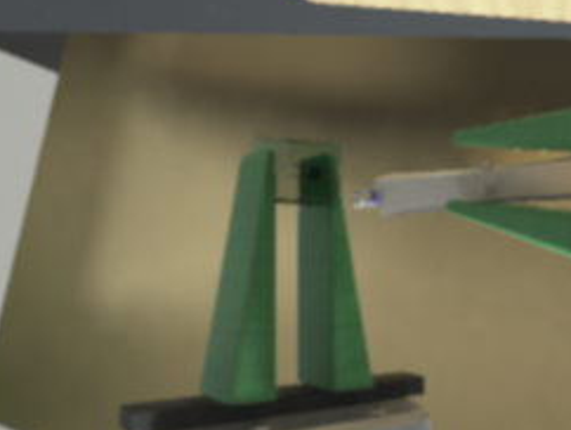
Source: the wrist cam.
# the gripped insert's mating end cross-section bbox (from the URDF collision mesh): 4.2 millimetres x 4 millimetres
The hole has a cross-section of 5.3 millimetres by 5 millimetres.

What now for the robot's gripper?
Swing the gripped insert's rear end 10° down in the image and 13° closer to the camera, pivoting on its tip. Roll it 15° clockwise, as seen from its rear end. Move the gripped insert 5.0 mm up in the image and 1.1 mm farther from the camera. Then push it straight in.
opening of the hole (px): [315, 173]
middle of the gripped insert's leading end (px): [353, 198]
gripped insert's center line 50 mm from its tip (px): [546, 180]
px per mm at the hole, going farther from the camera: 3.3
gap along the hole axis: 21.4 mm
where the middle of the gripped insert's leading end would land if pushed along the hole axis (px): [309, 192]
